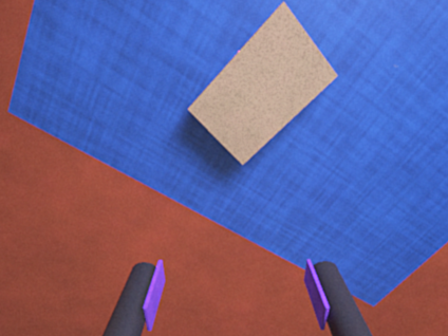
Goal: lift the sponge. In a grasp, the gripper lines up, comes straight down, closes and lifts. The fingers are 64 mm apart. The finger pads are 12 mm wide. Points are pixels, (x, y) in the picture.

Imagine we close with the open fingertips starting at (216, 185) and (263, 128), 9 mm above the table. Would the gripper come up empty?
Yes
